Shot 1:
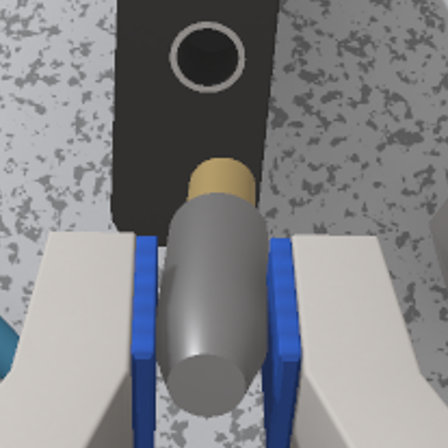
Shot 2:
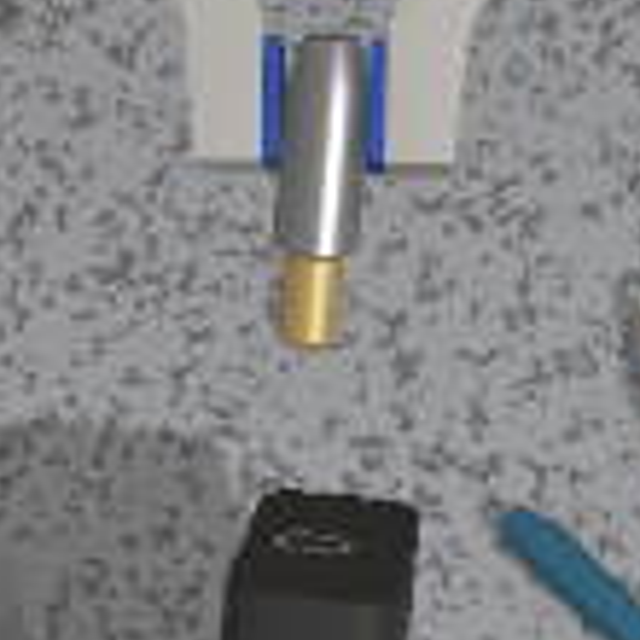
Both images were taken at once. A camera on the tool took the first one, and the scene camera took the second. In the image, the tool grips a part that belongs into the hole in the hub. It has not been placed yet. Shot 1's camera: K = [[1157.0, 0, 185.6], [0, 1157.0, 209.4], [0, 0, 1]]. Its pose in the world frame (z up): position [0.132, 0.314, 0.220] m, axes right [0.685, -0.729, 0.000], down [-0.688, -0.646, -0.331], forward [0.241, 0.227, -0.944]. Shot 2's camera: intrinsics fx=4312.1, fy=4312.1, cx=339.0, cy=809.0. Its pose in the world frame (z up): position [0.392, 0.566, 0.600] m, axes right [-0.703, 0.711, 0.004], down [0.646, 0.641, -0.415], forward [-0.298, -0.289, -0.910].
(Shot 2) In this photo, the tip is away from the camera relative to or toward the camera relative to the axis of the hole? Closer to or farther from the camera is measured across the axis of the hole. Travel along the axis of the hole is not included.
away
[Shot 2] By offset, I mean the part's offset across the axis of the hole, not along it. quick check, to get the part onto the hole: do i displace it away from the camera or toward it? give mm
toward the camera, 6.8 mm
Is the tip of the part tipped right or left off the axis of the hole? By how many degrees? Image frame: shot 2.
0°
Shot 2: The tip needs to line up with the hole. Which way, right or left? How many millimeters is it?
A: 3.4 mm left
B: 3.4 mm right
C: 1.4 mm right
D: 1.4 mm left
B
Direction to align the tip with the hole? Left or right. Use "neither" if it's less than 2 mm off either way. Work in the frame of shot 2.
right
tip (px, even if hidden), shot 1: [222, 182]
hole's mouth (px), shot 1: [207, 57]
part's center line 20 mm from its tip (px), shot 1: [216, 262]
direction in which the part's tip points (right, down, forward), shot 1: [0.07, -0.49, 0.87]
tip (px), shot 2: [305, 347]
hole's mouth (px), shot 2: [312, 543]
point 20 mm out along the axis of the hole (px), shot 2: [325, 403]
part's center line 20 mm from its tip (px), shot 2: [318, 204]
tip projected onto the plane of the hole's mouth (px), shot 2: [289, 530]
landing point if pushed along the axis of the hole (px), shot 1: [229, 100]
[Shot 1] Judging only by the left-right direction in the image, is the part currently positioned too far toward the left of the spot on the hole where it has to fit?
No
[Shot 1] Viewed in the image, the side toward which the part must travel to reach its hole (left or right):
Left
